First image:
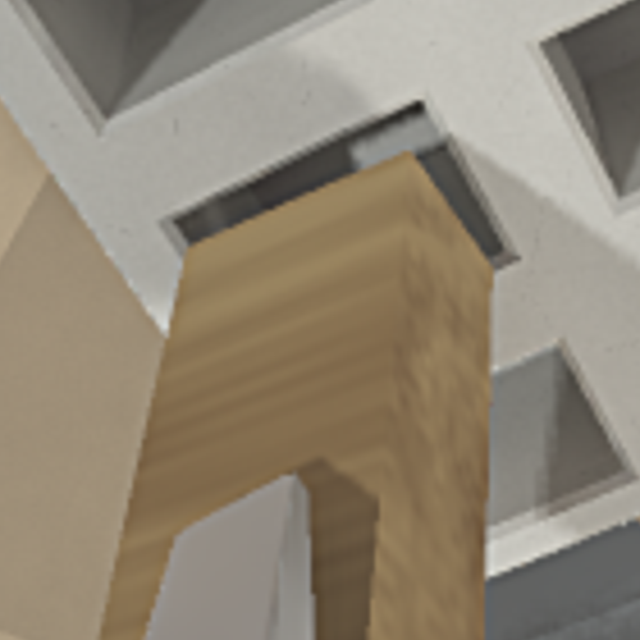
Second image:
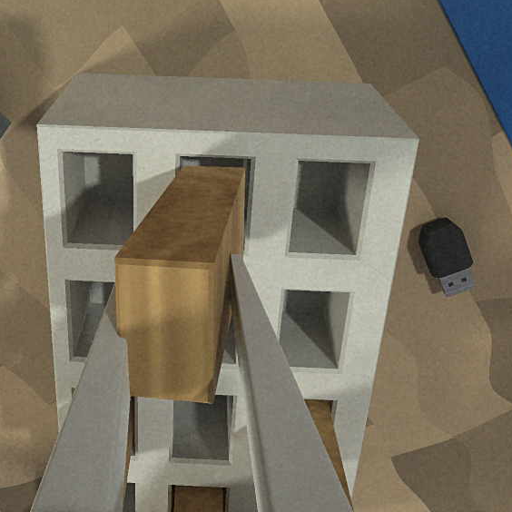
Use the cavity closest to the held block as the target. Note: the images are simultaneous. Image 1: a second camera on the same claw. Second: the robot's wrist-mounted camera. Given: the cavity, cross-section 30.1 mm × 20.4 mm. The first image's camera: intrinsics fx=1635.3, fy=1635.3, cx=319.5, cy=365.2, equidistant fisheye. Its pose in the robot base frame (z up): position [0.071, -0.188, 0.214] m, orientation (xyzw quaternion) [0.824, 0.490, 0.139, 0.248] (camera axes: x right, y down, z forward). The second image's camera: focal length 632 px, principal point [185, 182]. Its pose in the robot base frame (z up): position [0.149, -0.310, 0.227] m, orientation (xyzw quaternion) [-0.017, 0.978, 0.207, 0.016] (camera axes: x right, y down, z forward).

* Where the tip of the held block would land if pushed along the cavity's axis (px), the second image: [214, 206]

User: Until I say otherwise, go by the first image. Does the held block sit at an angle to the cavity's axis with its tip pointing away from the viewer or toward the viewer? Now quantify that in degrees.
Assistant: 11 degrees toward

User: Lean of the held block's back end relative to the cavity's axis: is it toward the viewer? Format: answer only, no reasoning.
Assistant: No

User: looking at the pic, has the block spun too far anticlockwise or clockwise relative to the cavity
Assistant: anticlockwise

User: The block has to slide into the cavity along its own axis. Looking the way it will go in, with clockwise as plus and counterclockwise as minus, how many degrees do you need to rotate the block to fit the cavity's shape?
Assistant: +3°
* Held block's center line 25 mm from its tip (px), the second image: [202, 240]

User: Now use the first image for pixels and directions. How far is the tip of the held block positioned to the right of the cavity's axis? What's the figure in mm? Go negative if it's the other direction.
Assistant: 0
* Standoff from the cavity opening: 3 mm

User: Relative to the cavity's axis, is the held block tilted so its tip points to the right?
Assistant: Yes

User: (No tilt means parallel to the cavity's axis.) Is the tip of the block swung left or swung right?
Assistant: It's swung right.
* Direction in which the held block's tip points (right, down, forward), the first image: [0.09, -0.69, 0.72]
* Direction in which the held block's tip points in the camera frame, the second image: [0.16, -0.25, 0.96]
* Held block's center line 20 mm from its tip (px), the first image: [323, 385]
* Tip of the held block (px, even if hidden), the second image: [214, 211]
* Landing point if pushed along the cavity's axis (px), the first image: [339, 237]
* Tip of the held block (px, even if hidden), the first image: [339, 252]
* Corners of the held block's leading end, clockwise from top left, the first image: [199, 245], [406, 153], [481, 260], [279, 341]
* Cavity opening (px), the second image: [213, 206]
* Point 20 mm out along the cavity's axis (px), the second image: [213, 239]
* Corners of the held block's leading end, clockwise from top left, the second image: [187, 168], [242, 169], [240, 254], [187, 251]
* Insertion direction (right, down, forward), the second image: [0.04, -0.40, 0.91]
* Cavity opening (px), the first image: [340, 240]
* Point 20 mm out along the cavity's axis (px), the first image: [339, 339]

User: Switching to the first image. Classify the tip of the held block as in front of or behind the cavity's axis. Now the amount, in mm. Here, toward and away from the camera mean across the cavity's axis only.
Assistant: 0 mm

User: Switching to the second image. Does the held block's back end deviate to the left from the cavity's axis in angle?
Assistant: Yes

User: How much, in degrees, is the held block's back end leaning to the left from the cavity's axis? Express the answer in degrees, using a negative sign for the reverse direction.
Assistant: 7
